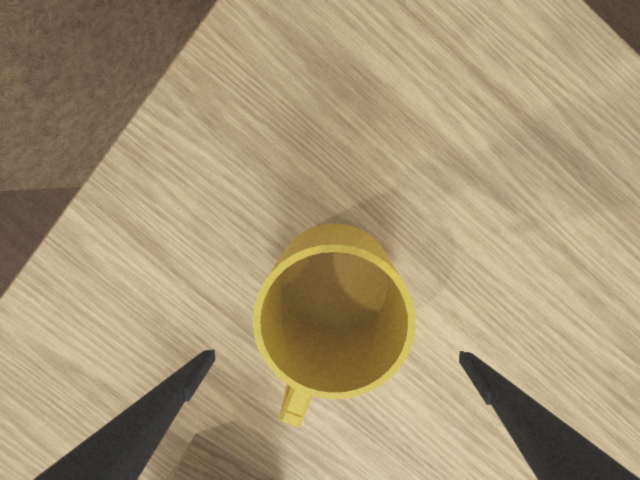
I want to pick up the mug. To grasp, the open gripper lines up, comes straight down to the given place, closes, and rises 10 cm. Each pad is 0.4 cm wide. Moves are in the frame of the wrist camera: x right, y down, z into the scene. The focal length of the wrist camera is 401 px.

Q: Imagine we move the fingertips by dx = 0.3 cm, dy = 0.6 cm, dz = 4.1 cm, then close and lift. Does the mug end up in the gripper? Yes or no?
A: No

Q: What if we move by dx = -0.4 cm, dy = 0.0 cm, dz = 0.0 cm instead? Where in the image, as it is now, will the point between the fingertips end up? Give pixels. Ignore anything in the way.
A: [323, 355]

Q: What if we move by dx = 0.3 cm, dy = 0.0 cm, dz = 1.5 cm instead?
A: [342, 344]

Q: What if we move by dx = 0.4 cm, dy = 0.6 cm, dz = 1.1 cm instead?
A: [344, 361]

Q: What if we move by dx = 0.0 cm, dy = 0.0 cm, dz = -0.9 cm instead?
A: [336, 362]

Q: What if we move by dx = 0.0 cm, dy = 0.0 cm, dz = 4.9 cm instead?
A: [331, 326]

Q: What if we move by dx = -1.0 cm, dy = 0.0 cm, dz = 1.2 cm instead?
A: [310, 346]

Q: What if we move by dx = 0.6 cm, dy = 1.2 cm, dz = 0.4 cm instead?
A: [351, 385]

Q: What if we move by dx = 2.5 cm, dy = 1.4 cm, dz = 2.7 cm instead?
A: [390, 369]
